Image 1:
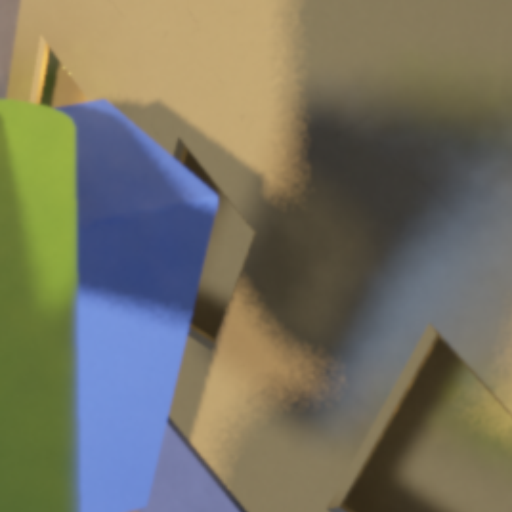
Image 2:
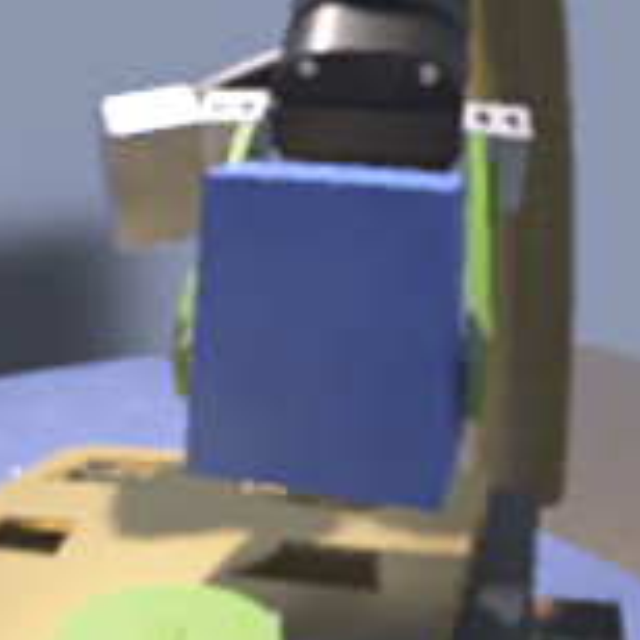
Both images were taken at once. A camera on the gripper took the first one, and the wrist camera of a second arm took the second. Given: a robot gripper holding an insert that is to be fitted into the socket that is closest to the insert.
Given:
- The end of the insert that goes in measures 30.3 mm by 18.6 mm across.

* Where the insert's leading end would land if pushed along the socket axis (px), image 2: (324, 547)
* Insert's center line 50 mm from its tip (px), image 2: (334, 272)
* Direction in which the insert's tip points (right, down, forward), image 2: [-0.03, 0.89, 0.46]
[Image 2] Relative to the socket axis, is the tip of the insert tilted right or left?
Left
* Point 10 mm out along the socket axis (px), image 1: (142, 266)
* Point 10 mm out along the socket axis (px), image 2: (314, 519)
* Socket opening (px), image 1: (190, 256)
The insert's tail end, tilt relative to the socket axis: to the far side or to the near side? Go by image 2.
Near side
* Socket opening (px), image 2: (315, 563)
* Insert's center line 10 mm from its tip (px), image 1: (111, 312)
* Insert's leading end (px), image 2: (323, 499)
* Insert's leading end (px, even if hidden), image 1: (170, 299)
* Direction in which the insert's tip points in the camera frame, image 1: [0.90, -0.15, 0.41]
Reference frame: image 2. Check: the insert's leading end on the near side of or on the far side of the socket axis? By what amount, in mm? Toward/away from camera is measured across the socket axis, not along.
Far side, 8.9 mm
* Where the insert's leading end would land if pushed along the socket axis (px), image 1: (226, 286)
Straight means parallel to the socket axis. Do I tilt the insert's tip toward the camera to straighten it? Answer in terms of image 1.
No.
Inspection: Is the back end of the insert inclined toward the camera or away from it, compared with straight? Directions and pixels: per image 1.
The back end is inclined 7° away from the camera.
